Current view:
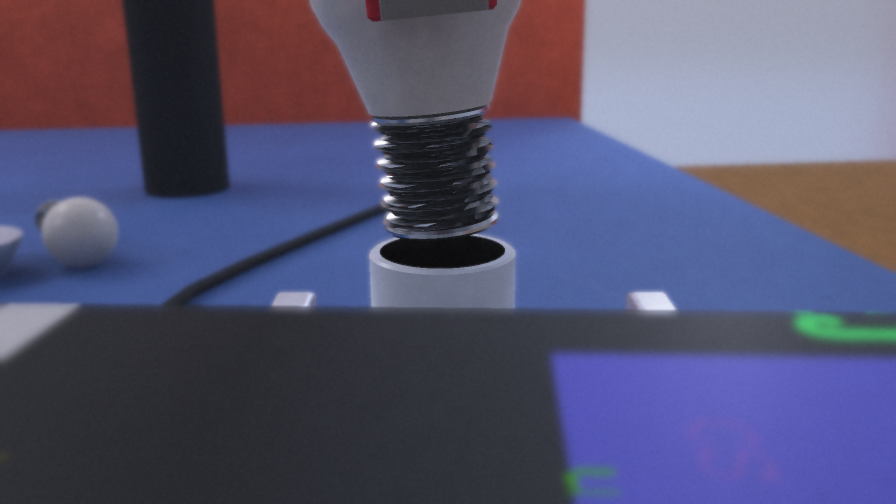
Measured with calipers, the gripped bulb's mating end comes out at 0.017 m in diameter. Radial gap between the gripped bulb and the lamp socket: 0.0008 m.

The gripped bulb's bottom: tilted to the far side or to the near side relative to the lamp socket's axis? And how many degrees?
Far side, 0.8°

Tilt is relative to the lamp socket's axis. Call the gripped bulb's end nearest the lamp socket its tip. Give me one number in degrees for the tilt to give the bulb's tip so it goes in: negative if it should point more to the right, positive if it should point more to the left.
+5.0°

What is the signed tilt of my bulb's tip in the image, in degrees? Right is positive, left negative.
5.0°

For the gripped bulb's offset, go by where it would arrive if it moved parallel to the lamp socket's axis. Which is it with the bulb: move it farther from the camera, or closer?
Move it farther from the camera, 2.0 mm.

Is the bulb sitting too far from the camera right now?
No
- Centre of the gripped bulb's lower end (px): (442, 225)
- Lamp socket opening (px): (442, 249)
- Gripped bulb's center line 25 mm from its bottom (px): (423, 46)
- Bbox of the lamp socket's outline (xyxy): [379, 233, 504, 268]
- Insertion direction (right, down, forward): [0.01, 0.96, 0.28]
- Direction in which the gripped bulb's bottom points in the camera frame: [0.10, 0.95, 0.29]
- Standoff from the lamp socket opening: 0.43 cm
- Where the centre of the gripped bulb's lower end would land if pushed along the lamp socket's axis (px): (442, 253)
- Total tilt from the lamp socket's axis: 5.1°
